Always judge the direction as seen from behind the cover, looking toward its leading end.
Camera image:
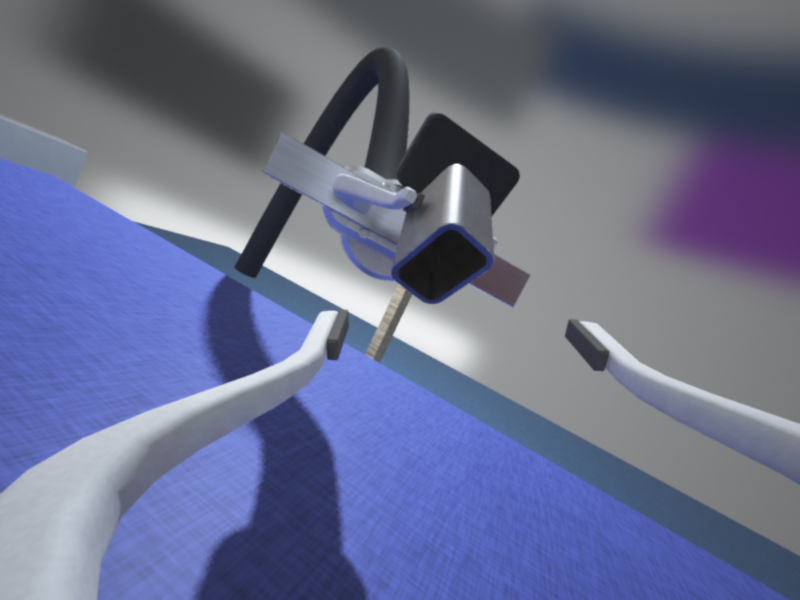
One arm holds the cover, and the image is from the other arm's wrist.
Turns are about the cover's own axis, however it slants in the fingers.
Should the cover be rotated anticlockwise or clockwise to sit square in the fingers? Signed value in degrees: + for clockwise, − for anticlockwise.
12
